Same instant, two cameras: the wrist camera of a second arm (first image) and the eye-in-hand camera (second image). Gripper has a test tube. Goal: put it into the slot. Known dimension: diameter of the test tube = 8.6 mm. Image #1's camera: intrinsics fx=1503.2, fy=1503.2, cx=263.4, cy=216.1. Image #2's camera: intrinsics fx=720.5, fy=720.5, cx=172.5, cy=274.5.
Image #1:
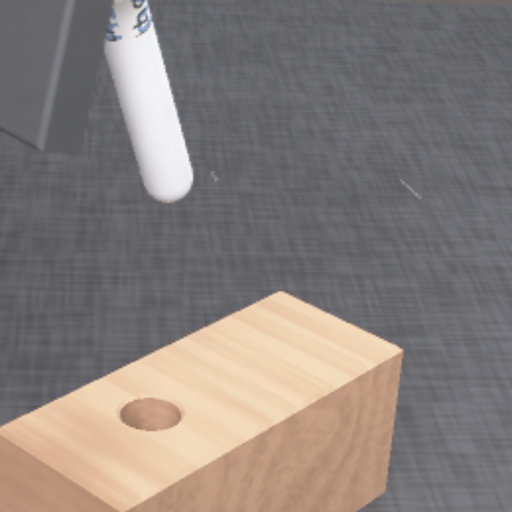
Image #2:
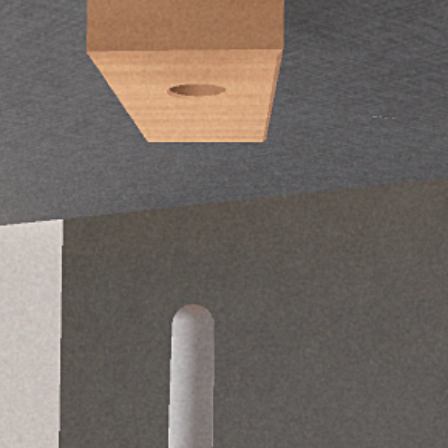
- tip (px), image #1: (173, 195)
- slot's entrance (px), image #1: (150, 411)
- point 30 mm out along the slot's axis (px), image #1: (157, 269)
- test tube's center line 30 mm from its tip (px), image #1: (133, 55)
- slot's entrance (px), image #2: (197, 92)
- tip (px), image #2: (193, 305)
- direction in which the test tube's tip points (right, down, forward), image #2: [0.03, -0.94, 0.35]
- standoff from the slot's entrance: 43.6 mm
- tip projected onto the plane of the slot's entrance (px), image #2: (197, 95)
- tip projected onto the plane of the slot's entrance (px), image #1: (163, 406)
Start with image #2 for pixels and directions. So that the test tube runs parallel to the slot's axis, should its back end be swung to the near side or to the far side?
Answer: far side
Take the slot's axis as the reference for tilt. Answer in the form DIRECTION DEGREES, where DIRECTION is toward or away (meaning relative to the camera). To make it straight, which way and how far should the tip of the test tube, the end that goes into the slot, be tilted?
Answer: toward 20
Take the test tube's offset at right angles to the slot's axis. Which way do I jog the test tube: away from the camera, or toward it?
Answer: toward
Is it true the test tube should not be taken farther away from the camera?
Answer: Yes
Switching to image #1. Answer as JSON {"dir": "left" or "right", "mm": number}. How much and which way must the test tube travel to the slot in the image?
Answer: {"dir": "left", "mm": 2.2}
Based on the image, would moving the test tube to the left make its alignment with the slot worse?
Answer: No
